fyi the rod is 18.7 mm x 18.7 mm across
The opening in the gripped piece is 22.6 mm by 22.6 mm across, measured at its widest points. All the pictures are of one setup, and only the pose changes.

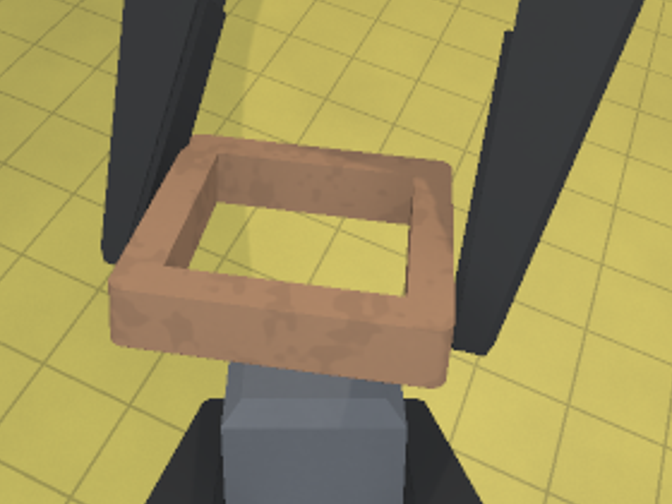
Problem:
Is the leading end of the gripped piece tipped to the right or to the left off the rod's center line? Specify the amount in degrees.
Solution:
3° left
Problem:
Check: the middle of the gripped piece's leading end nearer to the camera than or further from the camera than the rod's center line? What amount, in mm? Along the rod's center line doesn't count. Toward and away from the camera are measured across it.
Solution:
1.1 mm further
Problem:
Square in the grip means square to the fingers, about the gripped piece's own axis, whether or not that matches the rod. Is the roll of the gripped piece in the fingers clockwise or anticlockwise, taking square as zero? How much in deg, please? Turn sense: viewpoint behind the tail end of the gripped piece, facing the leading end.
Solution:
15° anticlockwise
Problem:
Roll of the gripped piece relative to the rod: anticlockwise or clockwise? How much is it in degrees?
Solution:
7° clockwise
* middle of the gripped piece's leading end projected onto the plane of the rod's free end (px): (298, 342)

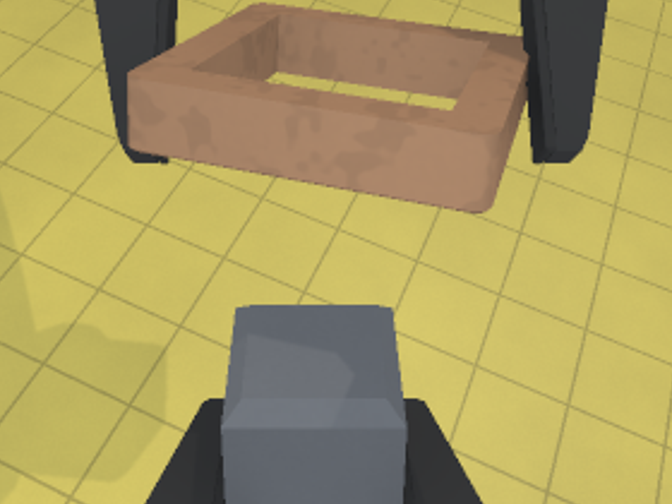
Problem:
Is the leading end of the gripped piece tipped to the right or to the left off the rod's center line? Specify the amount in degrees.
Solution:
3° left
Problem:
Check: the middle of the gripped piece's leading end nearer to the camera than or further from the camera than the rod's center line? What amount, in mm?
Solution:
0.6 mm nearer
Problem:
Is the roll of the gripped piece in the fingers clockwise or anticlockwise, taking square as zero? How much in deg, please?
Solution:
18° clockwise
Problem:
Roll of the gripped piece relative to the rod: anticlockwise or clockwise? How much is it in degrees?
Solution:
18° clockwise
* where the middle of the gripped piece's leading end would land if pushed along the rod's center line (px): (343, 353)

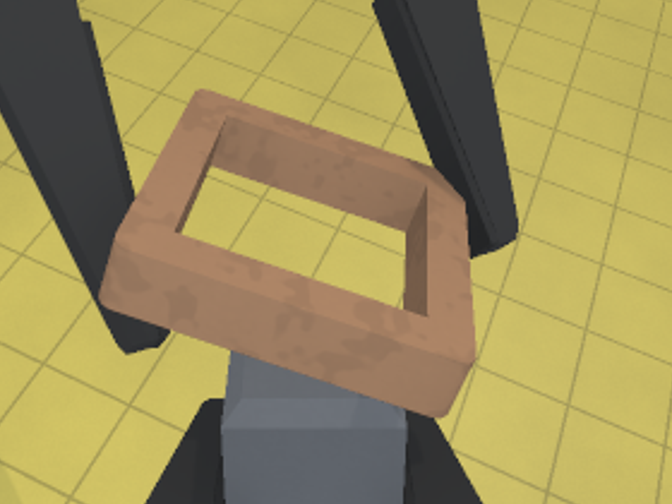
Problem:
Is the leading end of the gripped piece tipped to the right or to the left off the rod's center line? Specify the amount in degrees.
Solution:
18° left
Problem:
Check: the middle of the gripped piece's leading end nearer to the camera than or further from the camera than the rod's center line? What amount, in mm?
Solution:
4.0 mm nearer
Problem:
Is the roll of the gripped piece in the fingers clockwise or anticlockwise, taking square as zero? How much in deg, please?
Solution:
33° clockwise
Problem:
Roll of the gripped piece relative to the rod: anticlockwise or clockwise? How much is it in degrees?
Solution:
7° clockwise
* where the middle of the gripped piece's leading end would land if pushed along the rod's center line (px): (296, 375)

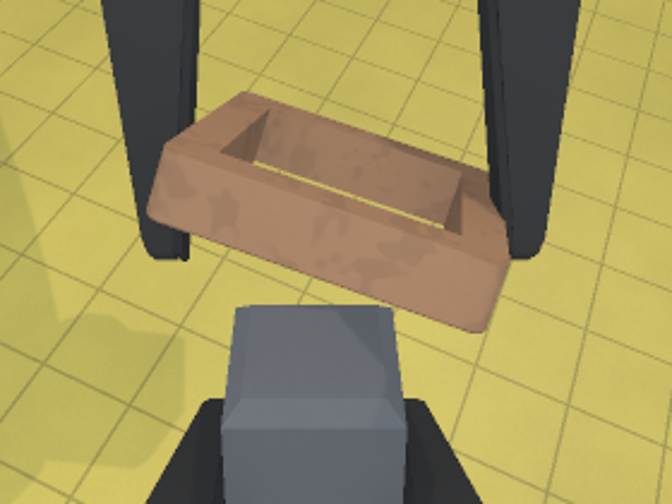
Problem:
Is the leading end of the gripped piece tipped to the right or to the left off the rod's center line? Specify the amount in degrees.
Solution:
17° left
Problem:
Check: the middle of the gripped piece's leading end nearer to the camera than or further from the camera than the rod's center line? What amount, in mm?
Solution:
0.0 mm
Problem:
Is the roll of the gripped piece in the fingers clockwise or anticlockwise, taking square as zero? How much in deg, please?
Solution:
10° clockwise
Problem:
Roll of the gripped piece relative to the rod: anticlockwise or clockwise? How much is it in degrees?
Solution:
12° clockwise
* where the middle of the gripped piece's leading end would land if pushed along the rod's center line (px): (332, 349)

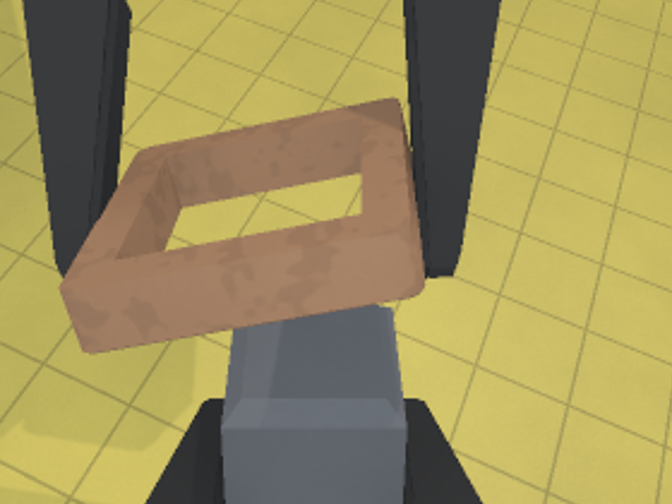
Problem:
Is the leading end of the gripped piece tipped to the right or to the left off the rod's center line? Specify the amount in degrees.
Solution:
13° right
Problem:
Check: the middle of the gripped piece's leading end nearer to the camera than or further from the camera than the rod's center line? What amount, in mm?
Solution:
0.5 mm nearer
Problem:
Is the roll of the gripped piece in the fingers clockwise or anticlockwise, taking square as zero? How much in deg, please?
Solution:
0°
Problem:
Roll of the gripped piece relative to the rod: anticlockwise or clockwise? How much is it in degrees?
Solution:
3° clockwise
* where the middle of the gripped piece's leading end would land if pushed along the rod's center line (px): (269, 352)

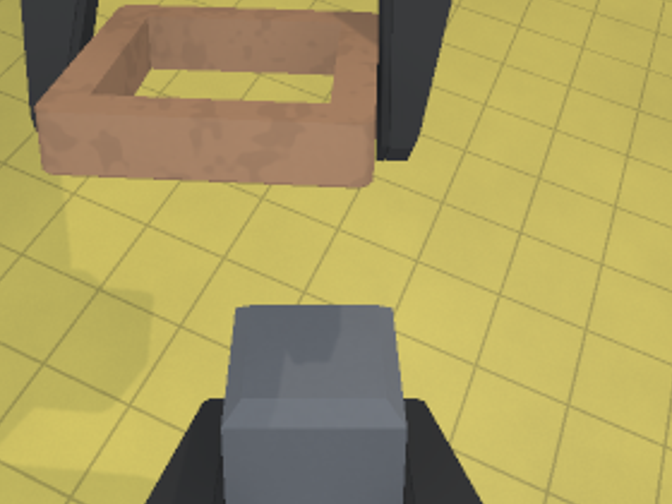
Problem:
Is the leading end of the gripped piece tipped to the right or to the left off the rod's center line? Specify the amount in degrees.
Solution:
1° left
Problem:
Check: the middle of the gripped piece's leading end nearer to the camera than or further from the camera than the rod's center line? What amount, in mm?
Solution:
9.9 mm further
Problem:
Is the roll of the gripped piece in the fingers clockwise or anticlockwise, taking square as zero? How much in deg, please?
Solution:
4° clockwise
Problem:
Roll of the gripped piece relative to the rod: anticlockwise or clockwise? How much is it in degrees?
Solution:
4° clockwise
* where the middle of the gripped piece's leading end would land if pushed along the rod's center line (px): (237, 294)

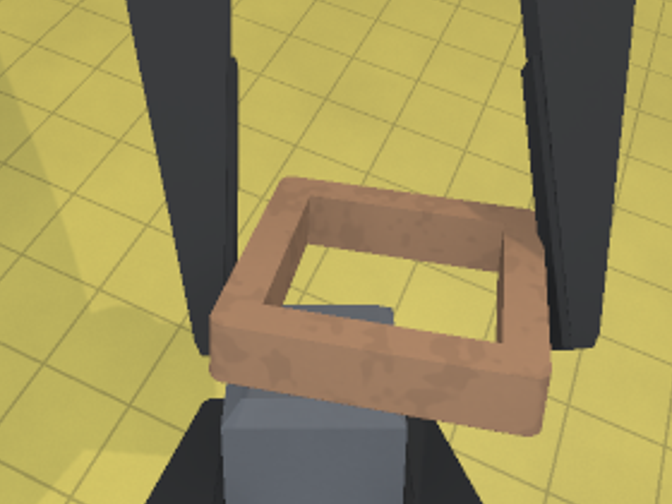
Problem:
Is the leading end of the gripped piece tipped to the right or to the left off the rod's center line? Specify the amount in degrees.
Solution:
3° left
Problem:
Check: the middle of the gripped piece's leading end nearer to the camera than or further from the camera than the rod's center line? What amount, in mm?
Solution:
0.6 mm further
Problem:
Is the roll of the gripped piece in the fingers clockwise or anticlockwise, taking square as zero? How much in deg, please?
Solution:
13° clockwise
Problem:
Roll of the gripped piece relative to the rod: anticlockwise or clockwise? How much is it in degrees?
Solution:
11° clockwise
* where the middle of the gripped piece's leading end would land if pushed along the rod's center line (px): (387, 347)

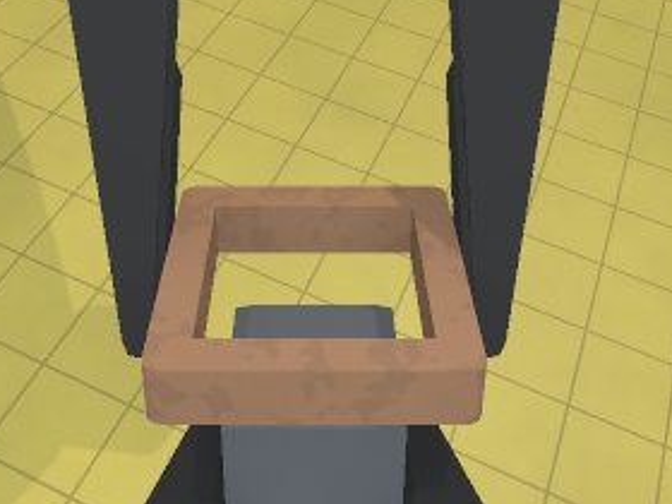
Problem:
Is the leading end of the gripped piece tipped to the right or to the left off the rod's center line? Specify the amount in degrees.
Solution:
0°
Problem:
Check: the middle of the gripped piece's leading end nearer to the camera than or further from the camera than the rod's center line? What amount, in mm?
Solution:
0.0 mm
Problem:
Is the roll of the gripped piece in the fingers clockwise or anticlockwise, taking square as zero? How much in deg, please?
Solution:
0°
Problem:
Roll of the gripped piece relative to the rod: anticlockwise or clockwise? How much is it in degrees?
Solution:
0°
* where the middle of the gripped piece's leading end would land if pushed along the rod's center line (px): (314, 348)
